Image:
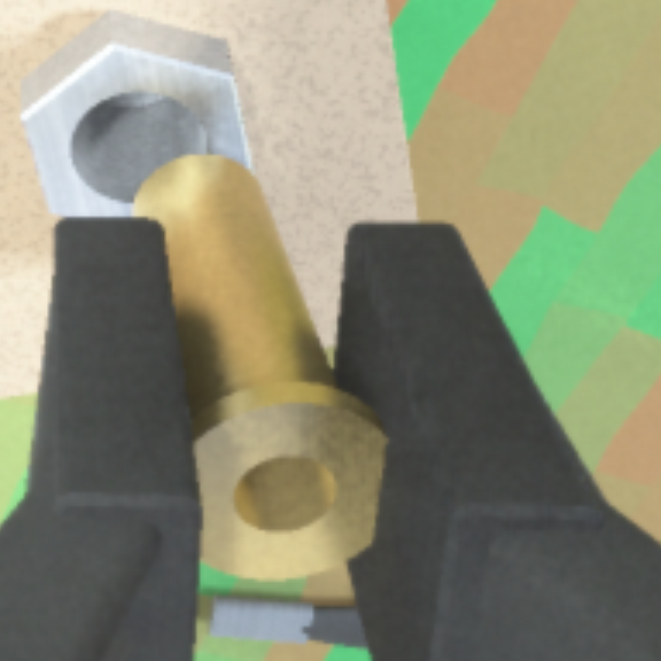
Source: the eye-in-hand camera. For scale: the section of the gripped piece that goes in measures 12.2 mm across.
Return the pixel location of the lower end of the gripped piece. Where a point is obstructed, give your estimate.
[198, 210]
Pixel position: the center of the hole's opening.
[138, 148]
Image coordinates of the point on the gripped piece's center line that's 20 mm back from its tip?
[243, 359]
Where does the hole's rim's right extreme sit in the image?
[206, 141]
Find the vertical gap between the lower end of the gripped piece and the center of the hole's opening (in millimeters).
5.2
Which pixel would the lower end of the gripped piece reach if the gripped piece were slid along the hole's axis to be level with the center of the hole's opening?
[193, 176]
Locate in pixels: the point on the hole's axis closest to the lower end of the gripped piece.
[141, 182]
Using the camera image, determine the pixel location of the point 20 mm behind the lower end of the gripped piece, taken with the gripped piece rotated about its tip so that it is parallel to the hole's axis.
[221, 368]
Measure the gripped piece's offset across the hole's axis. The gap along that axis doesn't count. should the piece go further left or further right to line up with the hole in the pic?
further left
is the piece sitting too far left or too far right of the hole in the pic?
too far right
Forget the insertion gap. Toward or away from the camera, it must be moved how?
Toward the camera
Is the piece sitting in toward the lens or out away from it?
out
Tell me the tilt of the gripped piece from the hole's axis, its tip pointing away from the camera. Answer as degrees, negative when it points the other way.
2
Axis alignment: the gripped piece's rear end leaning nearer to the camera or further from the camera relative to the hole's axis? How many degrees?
2° nearer
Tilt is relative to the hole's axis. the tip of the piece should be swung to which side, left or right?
right
